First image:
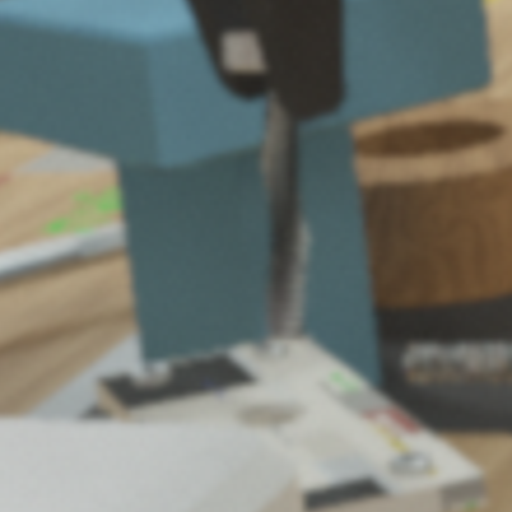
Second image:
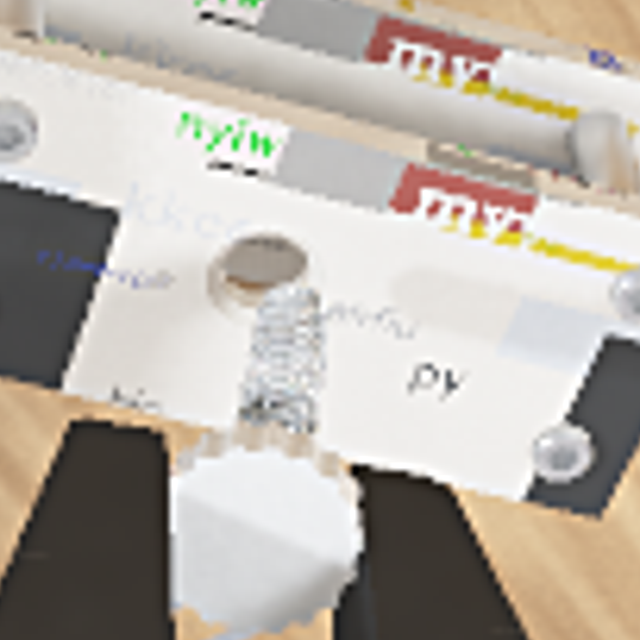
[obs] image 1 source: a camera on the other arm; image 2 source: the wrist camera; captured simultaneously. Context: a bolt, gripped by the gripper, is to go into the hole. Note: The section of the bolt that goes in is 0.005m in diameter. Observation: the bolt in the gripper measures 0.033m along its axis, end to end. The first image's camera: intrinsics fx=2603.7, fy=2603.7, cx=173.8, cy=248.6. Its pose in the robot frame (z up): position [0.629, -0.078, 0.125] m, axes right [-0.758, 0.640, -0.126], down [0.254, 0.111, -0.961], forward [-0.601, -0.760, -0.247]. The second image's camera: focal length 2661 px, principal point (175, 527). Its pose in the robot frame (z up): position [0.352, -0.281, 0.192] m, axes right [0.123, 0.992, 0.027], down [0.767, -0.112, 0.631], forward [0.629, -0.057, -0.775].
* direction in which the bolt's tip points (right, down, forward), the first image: [0.03, 1.00, 0.03]
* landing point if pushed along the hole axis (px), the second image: (288, 250)

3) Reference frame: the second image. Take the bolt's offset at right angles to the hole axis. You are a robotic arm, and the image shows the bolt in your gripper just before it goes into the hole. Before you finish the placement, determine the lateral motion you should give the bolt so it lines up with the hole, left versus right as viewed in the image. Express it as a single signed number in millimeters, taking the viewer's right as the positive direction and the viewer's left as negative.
-2 mm

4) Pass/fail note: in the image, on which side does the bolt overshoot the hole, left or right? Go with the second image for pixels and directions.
Right
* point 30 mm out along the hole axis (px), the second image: (291, 554)
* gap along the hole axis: 8 mm
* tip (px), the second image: (294, 314)
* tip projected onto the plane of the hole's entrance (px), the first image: (296, 410)
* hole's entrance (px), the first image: (270, 414)
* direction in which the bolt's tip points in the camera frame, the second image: [0.11, -0.46, 0.88]

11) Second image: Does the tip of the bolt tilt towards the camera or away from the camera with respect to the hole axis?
away

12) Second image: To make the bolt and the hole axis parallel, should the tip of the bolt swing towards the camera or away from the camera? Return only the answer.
towards

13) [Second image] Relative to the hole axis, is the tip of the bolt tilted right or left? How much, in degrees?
6 degrees right
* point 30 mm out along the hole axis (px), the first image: (236, 145)
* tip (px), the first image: (288, 342)
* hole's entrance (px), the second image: (265, 280)

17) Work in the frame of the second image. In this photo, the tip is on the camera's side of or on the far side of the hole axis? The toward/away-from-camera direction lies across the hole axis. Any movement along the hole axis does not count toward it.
camera's side

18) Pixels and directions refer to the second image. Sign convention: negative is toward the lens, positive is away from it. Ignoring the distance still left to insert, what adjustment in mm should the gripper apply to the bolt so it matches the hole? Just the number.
2
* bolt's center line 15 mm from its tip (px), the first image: (284, 203)
